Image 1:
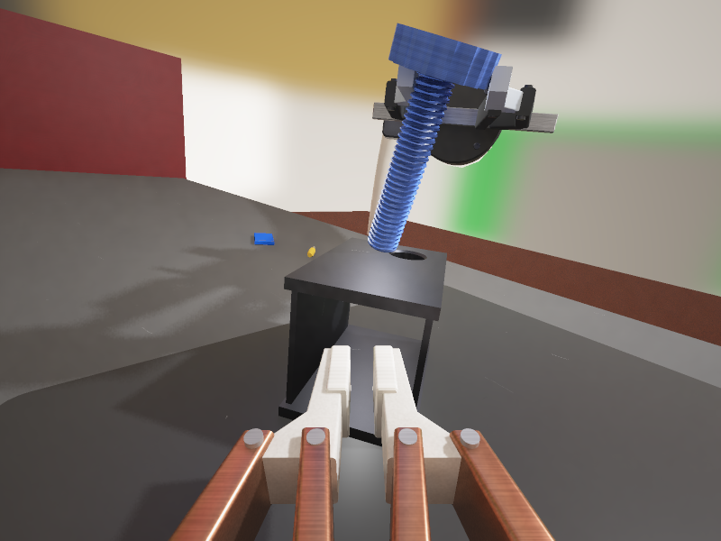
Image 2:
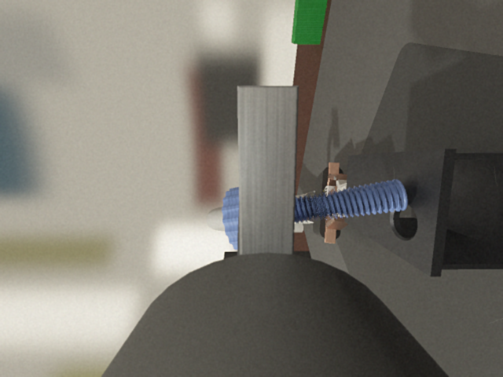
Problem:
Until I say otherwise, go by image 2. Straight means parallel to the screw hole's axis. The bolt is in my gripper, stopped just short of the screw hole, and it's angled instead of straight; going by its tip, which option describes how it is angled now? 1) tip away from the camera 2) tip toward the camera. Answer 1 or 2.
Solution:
2
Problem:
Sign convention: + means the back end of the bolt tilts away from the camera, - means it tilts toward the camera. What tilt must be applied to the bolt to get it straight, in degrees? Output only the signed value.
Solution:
-19.3
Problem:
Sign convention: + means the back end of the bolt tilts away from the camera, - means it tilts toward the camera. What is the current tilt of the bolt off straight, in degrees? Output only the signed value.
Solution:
+19.3
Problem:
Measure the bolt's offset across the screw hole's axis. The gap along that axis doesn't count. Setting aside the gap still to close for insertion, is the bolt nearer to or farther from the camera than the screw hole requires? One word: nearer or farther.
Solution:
nearer
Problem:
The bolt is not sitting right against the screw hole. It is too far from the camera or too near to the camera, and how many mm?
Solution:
Too near to the camera, by 5.3 mm.
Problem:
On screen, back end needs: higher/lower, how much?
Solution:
Higher, 8.2°
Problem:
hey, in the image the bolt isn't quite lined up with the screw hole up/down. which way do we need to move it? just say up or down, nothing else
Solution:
down
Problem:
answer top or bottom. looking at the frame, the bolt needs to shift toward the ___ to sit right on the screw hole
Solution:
bottom
